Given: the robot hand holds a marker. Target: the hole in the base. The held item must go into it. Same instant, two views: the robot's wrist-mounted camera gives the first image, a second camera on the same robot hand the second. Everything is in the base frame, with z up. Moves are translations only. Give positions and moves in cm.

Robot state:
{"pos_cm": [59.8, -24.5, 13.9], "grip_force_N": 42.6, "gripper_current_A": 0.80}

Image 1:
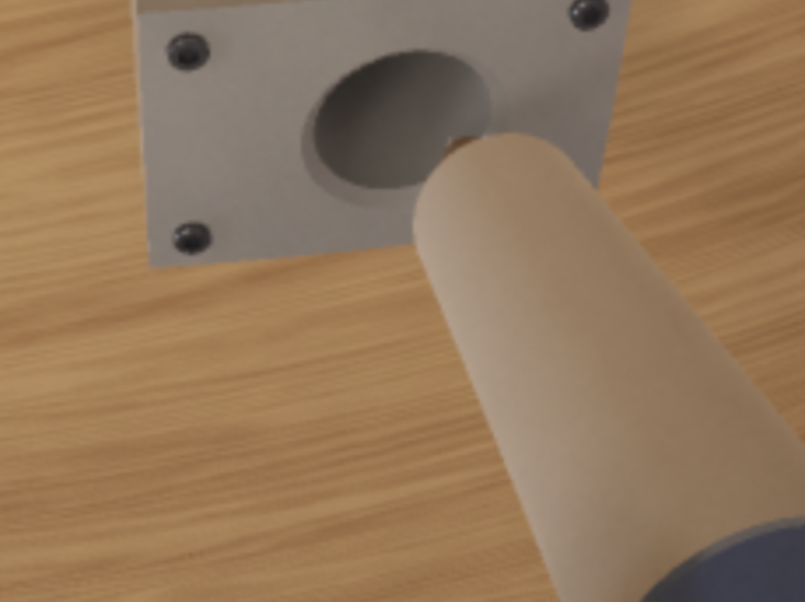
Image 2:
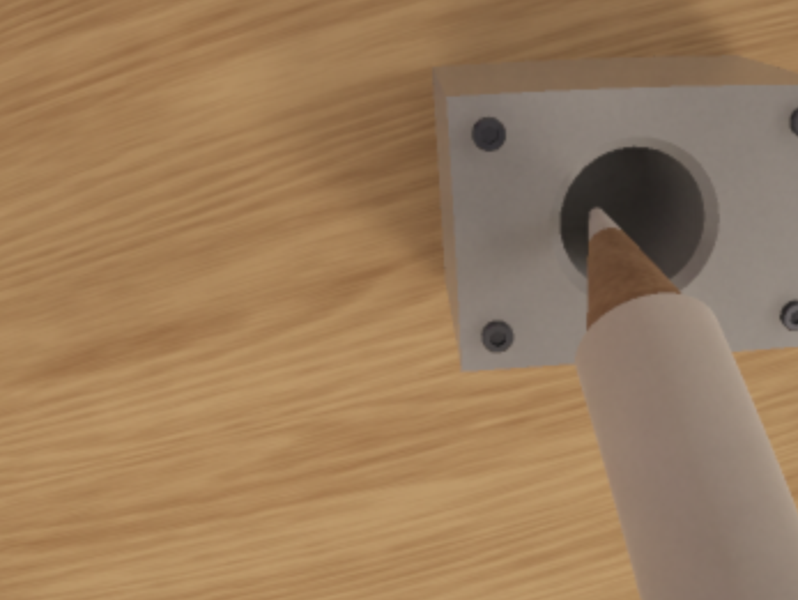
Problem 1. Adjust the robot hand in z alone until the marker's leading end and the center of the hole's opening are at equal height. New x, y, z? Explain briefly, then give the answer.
Now at [59.8, -24.5, 13.9]
Move by [0.0, 0.0, -0.1]
x: 59.8 + 0.0 = 59.8
y: -24.5 + 0.0 = -24.5
z: 13.9 - 0.1 = 13.8
Answer: [59.8, -24.5, 13.8]
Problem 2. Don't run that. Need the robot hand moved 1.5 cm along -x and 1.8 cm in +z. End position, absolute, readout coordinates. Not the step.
[58.3, -24.5, 15.7]
